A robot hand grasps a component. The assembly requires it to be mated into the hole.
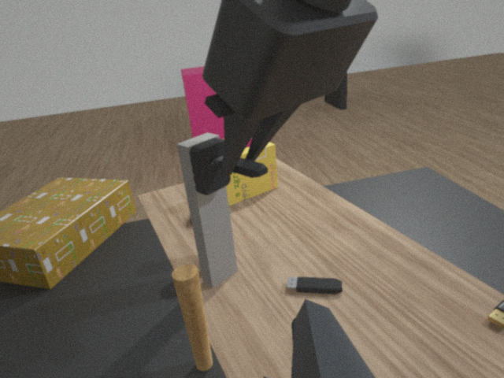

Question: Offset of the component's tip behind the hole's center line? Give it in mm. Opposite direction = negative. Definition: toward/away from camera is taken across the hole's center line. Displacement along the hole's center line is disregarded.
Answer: 0
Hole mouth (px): (217, 159)
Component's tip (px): (219, 159)
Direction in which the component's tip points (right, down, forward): [-0.72, -0.24, 0.65]
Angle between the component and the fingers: 57°
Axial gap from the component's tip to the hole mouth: 1 mm
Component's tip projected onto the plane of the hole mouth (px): (217, 159)
